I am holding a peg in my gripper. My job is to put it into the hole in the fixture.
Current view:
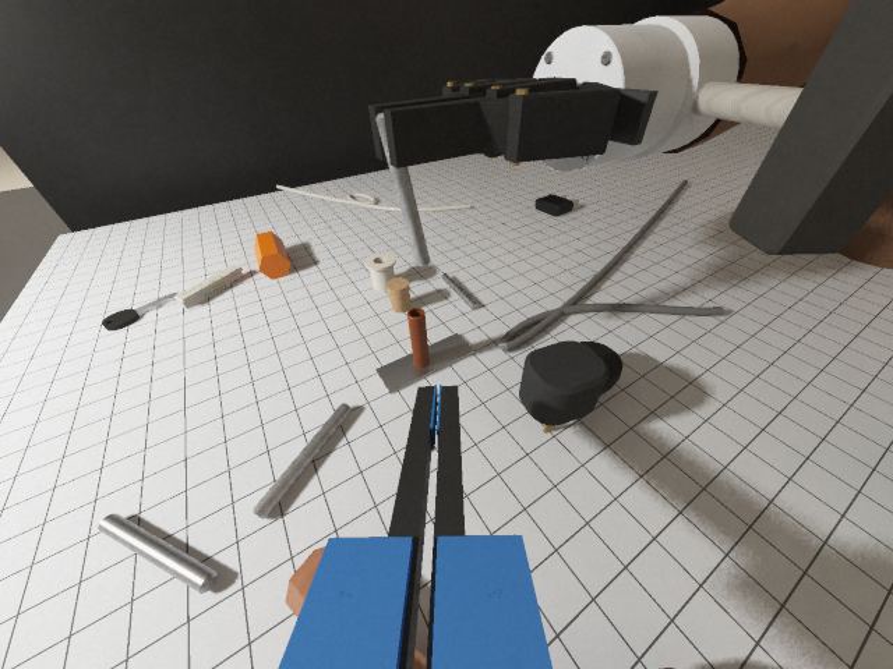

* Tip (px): (423, 264)
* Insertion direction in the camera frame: [0.03, 0.75, 0.66]
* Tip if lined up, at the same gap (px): (409, 261)
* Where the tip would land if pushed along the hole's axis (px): (428, 315)
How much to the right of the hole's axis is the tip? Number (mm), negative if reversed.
6.8
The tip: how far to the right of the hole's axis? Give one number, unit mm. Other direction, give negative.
6.8
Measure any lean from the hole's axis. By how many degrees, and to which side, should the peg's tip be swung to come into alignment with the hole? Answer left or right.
9 degrees, left
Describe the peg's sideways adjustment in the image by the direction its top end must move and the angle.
Right, 9°
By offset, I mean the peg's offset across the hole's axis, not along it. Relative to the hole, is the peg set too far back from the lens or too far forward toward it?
Too far forward toward the lens, 3.8 mm.
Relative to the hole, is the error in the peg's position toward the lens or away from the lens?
Toward the lens
